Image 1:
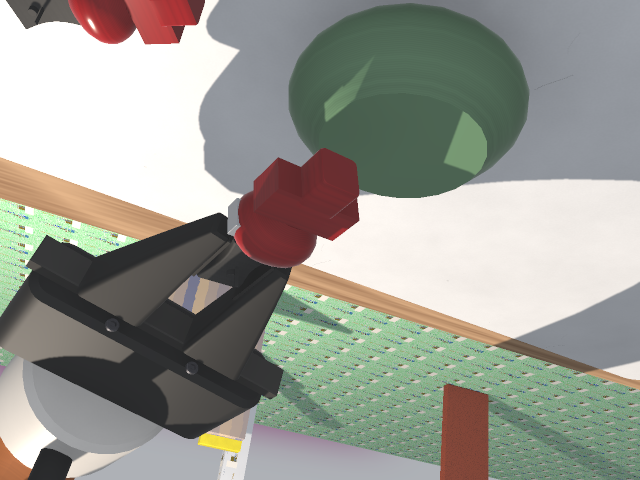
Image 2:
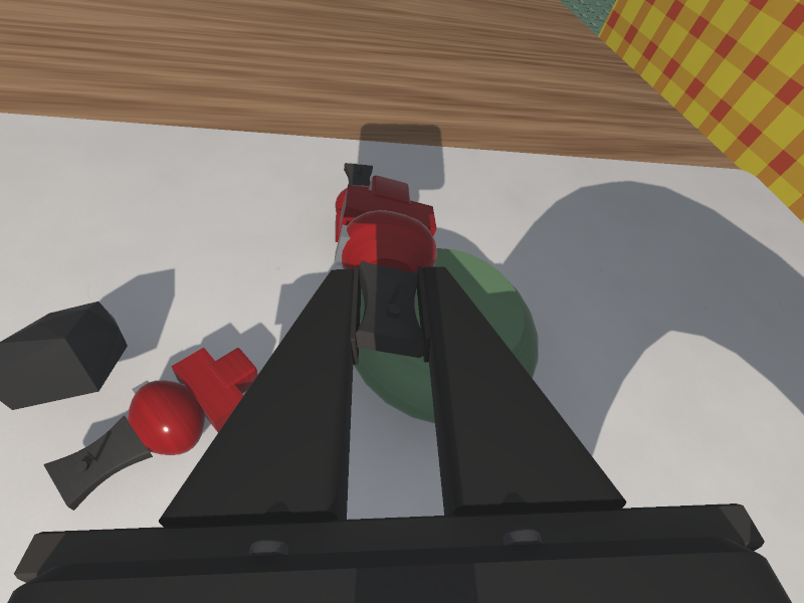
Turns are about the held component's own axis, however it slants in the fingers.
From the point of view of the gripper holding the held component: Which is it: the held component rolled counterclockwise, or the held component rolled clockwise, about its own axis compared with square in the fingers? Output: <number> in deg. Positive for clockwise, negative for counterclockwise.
17
